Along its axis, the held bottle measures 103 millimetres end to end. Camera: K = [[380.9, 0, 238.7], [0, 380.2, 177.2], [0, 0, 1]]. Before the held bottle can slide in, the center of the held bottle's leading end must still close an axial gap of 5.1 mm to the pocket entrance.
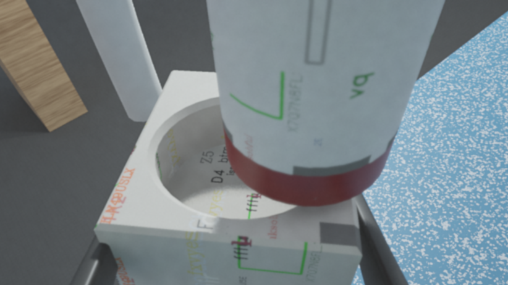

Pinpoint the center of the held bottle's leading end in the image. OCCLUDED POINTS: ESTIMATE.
(304, 146)

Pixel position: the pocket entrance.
(242, 146)

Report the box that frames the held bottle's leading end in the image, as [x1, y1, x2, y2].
[233, 101, 377, 204]

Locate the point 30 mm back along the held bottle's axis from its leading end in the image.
(313, 52)

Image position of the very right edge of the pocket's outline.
(331, 150)

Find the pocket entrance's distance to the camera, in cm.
11.6 cm

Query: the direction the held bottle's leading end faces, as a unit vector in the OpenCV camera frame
[0.06, 0.63, 0.77]

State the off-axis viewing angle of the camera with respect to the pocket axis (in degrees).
50°

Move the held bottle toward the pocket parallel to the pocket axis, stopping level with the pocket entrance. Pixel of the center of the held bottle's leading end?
(302, 160)

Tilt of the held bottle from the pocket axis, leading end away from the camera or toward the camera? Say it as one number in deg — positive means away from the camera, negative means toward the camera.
6

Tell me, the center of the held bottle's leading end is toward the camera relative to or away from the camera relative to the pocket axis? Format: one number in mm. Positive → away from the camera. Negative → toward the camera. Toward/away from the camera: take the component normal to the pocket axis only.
-4.8

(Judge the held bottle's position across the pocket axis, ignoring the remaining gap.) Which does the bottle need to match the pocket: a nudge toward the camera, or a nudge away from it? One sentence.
It needs a nudge away from the camera.

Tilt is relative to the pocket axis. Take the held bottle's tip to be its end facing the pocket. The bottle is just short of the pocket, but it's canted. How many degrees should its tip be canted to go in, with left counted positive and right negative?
+2°
